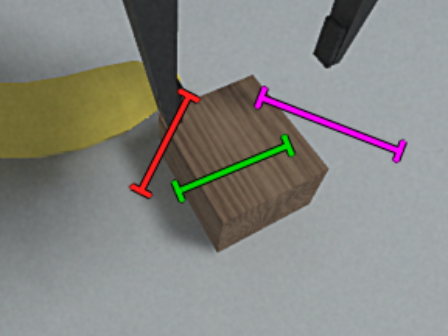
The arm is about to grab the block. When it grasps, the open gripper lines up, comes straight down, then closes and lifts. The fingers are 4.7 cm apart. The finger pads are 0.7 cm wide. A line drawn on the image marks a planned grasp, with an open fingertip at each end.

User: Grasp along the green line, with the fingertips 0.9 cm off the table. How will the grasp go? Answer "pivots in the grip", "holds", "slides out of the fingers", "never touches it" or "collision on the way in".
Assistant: holds
